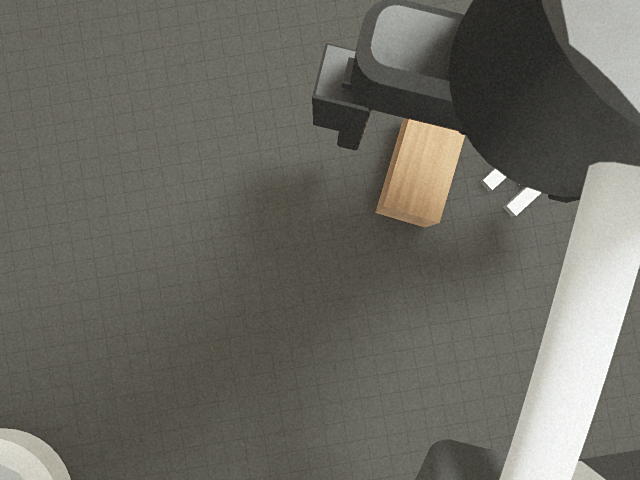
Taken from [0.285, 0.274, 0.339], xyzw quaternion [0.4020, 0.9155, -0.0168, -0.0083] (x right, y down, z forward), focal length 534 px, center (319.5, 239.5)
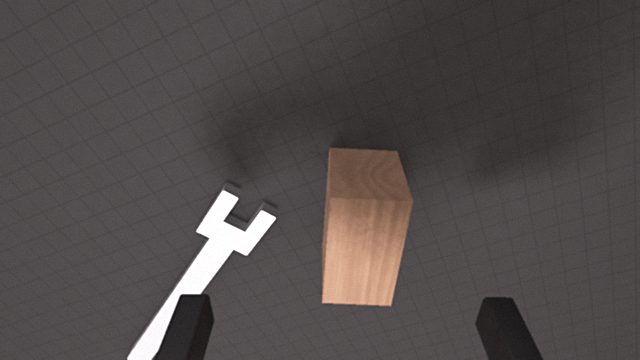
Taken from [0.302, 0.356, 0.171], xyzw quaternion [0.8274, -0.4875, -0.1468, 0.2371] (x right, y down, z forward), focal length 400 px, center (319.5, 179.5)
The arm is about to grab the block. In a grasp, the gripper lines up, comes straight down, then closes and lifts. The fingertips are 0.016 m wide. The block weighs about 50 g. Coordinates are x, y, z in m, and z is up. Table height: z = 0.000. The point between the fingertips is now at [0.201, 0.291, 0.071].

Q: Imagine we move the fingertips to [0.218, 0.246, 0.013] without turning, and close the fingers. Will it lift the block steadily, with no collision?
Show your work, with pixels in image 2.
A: Open fingertips: [336, 222] and [533, 224]
Their height above the table: 0.013 m
Way in: a finger hits the block at [326, 251].
Answer: No
